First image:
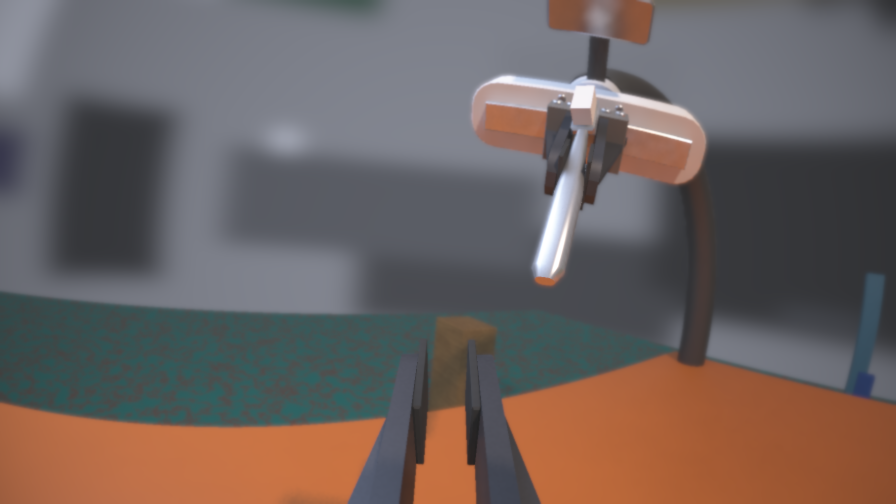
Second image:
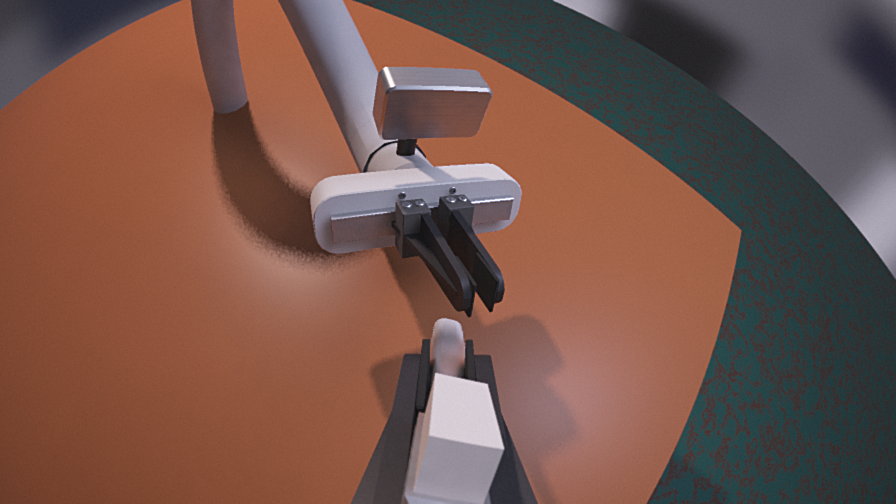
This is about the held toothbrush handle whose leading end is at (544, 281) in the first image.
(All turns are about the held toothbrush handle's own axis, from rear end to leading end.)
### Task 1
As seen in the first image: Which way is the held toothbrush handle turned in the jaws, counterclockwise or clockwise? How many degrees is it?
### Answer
13° counterclockwise
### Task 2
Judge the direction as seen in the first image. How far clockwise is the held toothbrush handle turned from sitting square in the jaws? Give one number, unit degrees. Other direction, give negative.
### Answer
-13
